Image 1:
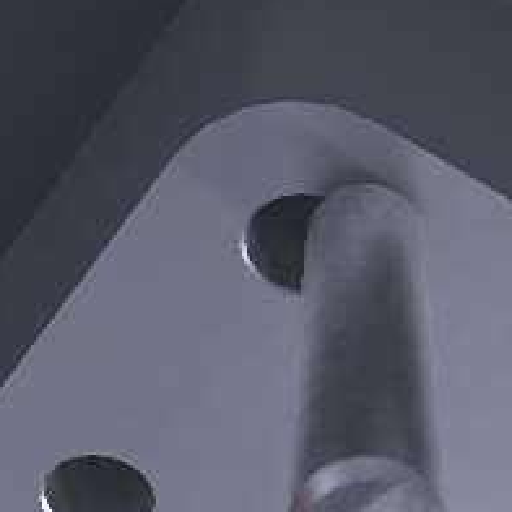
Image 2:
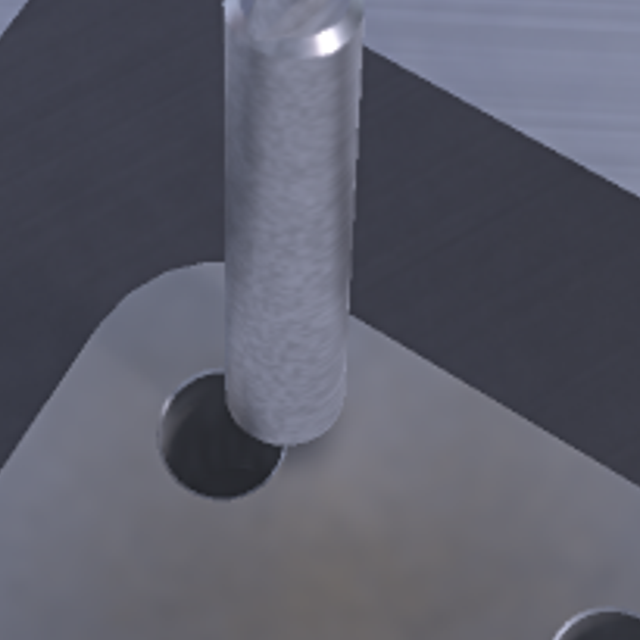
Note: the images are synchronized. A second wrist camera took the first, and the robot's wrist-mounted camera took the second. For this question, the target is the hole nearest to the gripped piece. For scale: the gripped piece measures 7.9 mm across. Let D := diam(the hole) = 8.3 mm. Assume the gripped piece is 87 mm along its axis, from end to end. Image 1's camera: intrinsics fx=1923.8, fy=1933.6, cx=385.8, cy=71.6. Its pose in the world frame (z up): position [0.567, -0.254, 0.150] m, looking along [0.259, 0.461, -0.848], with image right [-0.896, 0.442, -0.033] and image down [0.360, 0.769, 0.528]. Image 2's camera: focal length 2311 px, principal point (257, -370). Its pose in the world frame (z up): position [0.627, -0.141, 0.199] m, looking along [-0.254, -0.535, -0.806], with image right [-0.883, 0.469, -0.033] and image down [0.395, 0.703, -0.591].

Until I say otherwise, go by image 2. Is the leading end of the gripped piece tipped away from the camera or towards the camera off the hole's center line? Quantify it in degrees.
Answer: towards, 15°
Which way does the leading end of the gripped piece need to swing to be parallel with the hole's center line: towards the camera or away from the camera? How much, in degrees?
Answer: away, 15°
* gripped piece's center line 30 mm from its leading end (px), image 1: (366, 446)
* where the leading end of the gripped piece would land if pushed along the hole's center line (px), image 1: (365, 226)
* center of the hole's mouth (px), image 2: (222, 433)
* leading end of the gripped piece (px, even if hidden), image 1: (364, 234)
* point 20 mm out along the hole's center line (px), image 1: (281, 448)
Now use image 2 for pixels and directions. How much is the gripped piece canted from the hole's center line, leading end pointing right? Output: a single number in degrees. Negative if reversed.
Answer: -4
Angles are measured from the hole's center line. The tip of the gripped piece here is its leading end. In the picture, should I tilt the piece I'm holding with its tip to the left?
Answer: No
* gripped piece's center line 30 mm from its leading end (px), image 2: (291, 103)
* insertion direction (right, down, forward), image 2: [0.03, 0.59, 0.81]
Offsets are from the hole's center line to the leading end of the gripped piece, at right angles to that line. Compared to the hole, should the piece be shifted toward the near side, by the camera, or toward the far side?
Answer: Toward the near side, 1 mm.
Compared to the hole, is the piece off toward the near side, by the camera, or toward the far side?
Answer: Toward the far side, 1 mm.
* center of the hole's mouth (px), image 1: (304, 246)
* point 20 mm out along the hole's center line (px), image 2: (207, 328)
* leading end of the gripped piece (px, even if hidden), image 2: (284, 398)
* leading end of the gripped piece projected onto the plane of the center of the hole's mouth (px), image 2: (285, 403)
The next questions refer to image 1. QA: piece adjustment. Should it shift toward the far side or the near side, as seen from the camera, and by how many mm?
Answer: Far side, 2 mm
